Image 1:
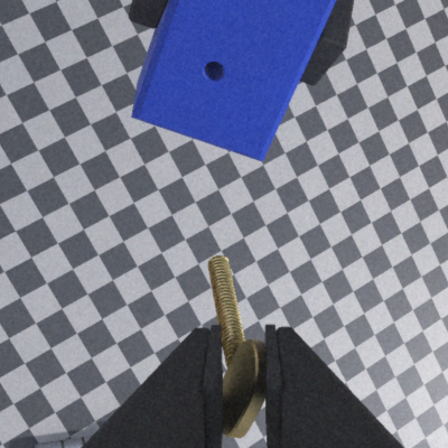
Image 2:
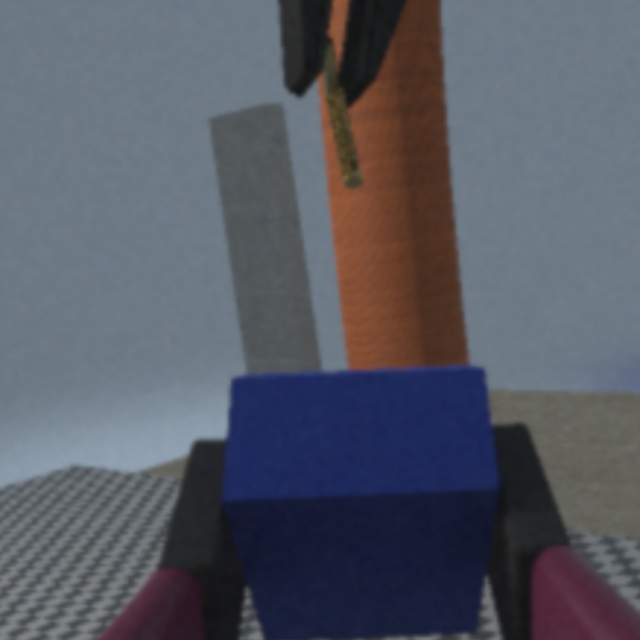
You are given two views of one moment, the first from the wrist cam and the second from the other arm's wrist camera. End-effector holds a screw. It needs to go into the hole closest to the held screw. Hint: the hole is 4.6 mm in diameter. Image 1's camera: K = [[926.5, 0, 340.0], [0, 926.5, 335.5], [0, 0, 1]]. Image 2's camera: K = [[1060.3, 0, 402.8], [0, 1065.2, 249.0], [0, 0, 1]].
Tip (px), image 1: (218, 262)
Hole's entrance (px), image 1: (214, 71)
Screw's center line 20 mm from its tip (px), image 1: (233, 340)
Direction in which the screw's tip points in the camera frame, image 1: [-0.22, -0.70, 0.68]
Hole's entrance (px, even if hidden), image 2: (382, 470)
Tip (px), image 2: (353, 182)
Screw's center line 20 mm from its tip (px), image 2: (338, 111)
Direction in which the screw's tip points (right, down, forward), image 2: [0.19, 0.77, -0.61]
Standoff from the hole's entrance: 0.0638 m
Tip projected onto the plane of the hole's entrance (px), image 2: (360, 482)
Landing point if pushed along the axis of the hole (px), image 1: (222, 90)
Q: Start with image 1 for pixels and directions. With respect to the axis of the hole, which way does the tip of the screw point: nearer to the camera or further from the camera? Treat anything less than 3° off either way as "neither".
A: neither
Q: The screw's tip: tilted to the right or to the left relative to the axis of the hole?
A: Left
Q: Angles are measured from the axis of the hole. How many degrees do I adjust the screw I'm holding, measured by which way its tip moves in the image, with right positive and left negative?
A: 8.2°
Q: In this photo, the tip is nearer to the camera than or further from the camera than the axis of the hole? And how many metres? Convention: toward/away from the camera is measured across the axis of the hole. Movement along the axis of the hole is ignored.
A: Further, 0.0047 m
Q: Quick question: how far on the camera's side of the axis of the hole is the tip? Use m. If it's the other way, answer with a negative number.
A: -0.0047
